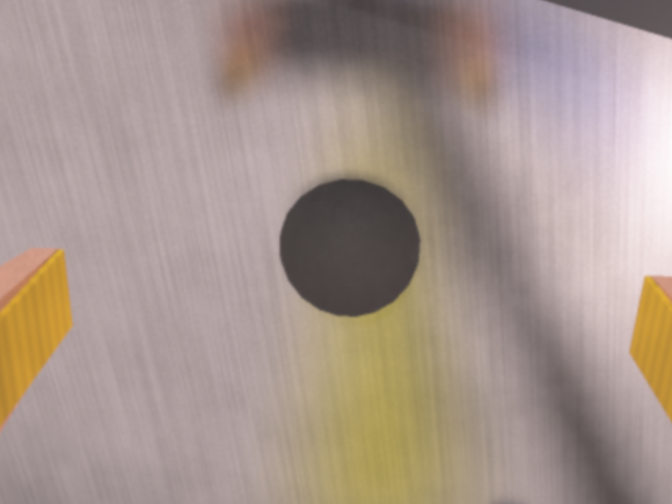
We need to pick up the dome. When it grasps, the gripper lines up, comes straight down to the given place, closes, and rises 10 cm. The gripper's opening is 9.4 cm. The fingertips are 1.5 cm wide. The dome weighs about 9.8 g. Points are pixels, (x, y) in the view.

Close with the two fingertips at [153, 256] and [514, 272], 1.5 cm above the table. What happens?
It slips out of the fingers as they lift.
